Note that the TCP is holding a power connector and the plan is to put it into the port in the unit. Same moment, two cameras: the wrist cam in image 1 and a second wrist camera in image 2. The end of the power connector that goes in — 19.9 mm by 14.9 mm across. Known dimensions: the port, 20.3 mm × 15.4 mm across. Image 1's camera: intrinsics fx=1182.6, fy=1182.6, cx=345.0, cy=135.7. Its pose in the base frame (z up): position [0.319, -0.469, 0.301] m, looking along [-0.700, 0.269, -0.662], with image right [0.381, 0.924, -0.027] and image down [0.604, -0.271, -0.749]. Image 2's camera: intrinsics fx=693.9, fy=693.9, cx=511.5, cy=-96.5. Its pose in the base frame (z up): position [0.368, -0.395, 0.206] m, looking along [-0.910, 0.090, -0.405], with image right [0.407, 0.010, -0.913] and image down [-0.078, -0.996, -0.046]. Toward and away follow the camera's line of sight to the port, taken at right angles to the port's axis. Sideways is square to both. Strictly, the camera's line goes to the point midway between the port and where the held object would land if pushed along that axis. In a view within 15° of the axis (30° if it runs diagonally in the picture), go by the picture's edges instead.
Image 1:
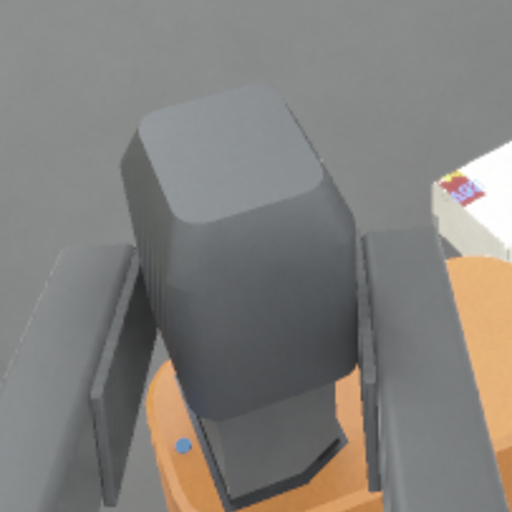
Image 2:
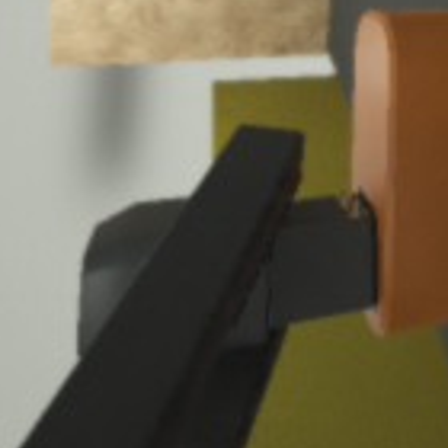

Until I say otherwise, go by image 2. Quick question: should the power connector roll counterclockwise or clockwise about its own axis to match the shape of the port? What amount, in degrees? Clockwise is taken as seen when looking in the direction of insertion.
0 deg

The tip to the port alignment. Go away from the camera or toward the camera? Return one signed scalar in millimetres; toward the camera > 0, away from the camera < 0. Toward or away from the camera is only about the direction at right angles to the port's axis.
0.1
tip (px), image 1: (262, 415)
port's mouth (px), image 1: (263, 418)
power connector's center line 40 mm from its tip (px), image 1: (233, 186)
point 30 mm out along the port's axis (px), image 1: (243, 256)
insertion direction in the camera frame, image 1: [0.03, 0.75, 0.66]
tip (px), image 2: (362, 243)
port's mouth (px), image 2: (365, 243)
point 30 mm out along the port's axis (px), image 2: (192, 269)
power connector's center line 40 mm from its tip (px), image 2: (123, 280)
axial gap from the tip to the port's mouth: 0.6 mm
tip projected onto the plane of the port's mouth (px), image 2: (365, 243)
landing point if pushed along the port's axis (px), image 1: (263, 417)
